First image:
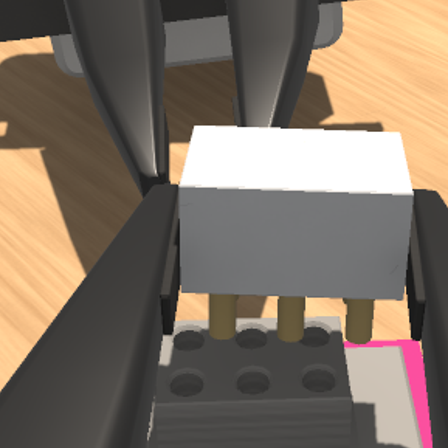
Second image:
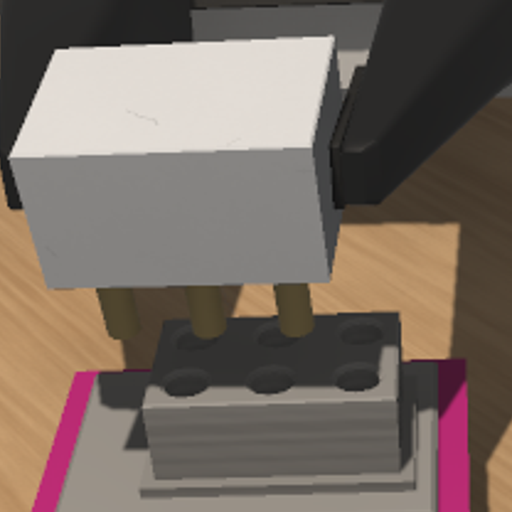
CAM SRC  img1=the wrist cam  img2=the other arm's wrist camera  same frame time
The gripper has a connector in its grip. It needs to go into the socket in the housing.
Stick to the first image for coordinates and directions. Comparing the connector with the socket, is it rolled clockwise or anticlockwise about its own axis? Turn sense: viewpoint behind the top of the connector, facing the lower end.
Clockwise

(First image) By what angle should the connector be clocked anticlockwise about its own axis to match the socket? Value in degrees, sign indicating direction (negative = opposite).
4

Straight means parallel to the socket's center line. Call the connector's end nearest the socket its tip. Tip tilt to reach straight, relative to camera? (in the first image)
7° away from the camera.

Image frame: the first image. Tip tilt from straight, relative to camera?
7° toward the camera.

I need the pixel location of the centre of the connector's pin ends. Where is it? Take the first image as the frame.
[290, 316]

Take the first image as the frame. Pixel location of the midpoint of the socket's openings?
[252, 357]

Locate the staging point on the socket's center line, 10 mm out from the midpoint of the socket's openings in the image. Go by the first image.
[251, 315]

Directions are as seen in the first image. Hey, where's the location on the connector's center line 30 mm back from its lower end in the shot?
[296, 165]

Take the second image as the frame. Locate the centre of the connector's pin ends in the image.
[217, 300]

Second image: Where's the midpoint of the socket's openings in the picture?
[274, 356]

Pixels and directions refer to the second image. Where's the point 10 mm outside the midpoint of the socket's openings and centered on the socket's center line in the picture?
[267, 294]

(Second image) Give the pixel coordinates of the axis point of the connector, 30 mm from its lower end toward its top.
[178, 106]

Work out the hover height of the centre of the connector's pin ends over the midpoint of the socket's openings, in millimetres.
9.5 mm

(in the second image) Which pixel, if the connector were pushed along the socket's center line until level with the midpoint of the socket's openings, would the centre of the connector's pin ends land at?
[224, 358]

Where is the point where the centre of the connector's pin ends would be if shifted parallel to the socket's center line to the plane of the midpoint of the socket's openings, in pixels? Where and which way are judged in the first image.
[290, 355]
